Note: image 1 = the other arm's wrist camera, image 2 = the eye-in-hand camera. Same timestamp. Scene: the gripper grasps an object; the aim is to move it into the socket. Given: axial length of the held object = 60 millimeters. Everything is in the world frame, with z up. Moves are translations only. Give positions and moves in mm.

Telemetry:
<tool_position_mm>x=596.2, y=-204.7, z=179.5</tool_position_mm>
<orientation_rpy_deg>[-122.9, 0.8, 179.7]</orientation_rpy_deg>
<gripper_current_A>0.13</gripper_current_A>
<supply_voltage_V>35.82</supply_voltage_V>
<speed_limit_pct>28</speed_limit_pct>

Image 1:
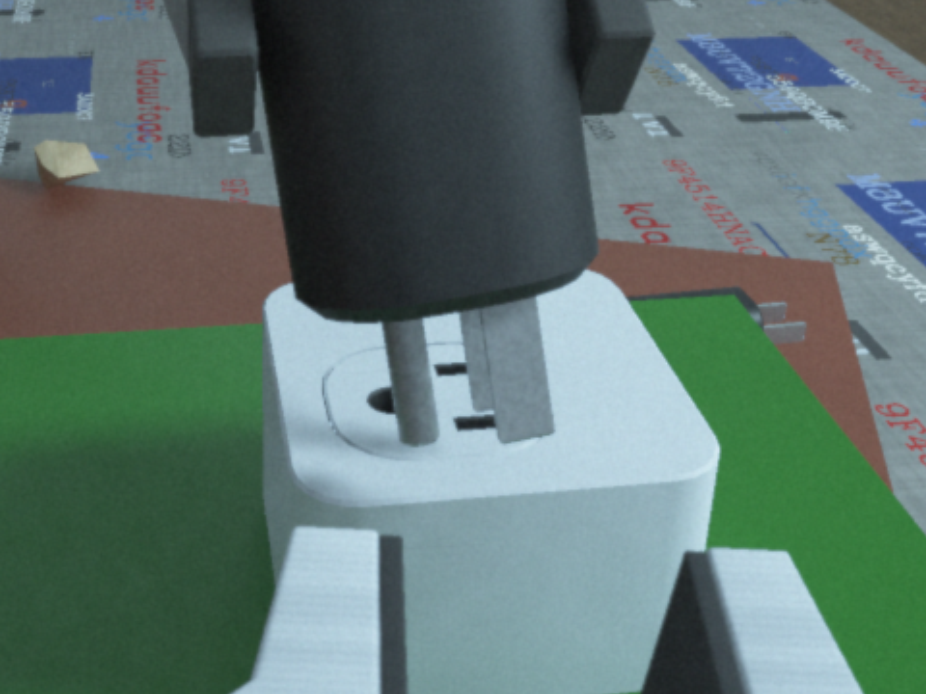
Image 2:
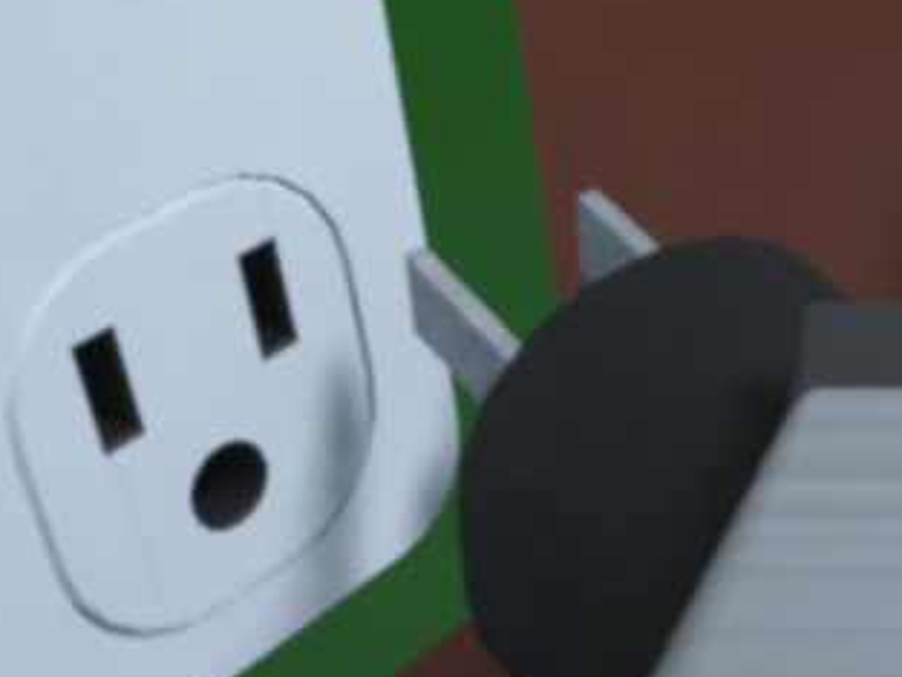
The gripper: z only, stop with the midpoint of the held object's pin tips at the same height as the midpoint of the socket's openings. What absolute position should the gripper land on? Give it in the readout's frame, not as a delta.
x=596.2, y=-204.7, z=171.6

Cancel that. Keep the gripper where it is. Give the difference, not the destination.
x=0.0, y=0.0, z=0.0

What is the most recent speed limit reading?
28%
